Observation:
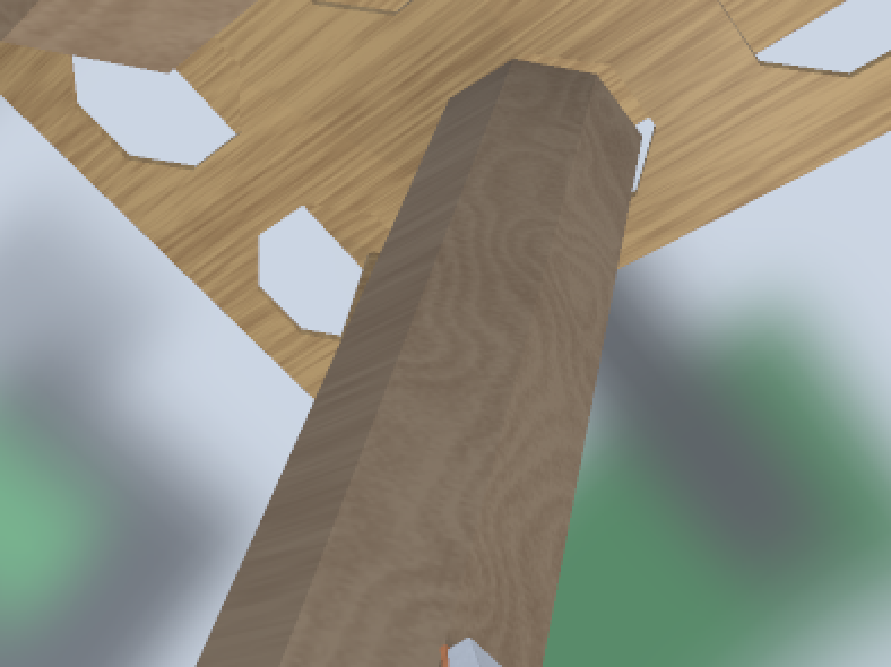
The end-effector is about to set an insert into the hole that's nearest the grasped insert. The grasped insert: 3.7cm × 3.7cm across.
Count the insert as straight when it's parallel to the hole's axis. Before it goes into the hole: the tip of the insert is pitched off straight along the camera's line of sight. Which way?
Toward the lens

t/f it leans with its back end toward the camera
false

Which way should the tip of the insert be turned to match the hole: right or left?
Left

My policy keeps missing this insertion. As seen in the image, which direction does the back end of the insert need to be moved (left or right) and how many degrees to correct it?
Right, 5.6 degrees

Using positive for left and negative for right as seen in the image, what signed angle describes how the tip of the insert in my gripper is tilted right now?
-5.6°

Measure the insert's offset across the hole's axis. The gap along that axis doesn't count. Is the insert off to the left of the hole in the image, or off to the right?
It's off to the left.
